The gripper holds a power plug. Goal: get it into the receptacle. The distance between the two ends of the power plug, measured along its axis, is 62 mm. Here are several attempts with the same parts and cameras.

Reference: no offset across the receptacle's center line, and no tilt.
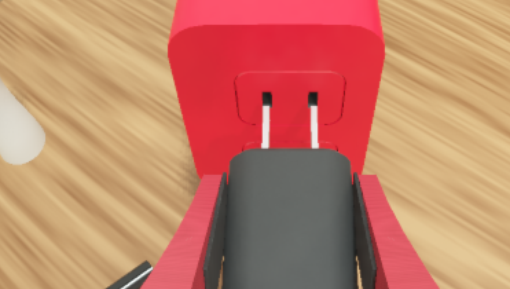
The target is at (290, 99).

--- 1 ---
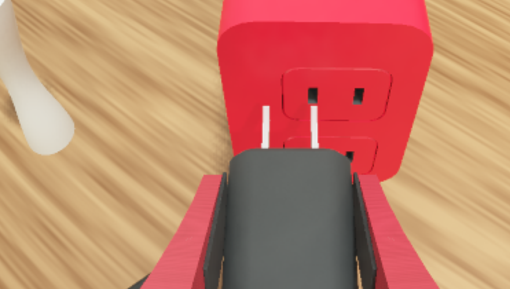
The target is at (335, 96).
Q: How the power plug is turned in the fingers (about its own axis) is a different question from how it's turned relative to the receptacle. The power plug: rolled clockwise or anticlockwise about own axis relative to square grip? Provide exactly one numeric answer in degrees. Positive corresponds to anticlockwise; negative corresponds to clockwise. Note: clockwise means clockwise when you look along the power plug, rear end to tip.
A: 0.0
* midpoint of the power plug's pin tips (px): (290, 112)
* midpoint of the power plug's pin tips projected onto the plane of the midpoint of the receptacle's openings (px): (290, 95)

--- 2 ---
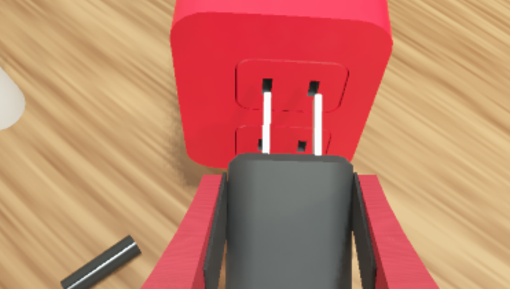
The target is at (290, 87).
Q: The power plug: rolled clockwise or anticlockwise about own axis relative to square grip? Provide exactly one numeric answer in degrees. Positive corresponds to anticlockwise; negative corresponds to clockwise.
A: -3.9
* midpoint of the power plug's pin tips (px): (292, 95)
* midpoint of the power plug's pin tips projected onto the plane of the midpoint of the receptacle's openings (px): (292, 71)
